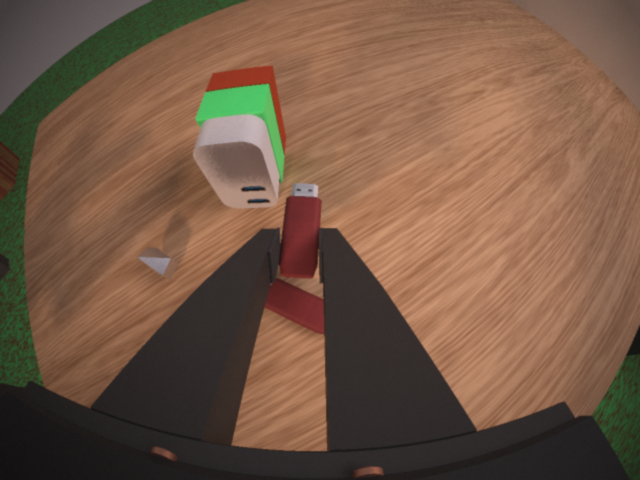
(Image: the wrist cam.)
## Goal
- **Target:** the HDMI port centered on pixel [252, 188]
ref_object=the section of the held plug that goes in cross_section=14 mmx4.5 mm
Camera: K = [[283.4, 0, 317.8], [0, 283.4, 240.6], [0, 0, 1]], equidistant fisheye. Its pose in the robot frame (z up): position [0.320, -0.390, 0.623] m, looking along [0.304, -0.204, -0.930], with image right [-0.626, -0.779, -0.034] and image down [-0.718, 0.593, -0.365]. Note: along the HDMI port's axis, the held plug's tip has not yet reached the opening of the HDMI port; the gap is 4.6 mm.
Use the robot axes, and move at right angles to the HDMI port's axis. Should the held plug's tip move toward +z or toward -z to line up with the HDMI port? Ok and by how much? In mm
-z, 8.4 mm
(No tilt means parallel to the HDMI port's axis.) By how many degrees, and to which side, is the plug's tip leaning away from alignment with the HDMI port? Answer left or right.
4 degrees, right
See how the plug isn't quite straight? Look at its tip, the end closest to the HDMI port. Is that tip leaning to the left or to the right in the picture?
Right
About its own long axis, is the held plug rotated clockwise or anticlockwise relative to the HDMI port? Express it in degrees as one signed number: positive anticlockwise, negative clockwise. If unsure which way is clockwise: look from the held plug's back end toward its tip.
-2
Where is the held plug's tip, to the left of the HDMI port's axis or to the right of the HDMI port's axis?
Right
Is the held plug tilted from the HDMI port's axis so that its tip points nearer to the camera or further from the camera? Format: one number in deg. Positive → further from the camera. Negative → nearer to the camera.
-1
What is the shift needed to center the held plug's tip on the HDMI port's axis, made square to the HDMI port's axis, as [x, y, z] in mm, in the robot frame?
[19.9, 24.9, -8.4]
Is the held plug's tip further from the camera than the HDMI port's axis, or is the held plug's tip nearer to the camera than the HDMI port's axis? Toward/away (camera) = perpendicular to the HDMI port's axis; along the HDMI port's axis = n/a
Nearer
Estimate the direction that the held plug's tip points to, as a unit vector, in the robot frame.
[0.74, -0.67, 0.00]
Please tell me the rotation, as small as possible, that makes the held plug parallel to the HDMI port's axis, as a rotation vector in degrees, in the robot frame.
[0, 0, 4]
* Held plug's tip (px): (305, 185)
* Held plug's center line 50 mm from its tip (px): (297, 275)
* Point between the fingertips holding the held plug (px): (299, 241)
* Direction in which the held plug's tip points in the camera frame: [0.06, -0.93, 0.36]
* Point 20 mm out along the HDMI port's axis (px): (249, 219)
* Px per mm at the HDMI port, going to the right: 1.7
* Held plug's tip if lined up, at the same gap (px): (252, 195)
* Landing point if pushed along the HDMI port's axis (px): (305, 178)
